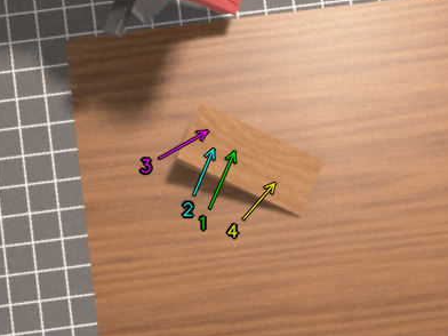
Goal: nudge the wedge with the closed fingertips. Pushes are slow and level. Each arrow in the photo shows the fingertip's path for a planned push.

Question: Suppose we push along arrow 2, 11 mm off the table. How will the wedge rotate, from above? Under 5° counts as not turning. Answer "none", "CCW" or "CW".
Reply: CW
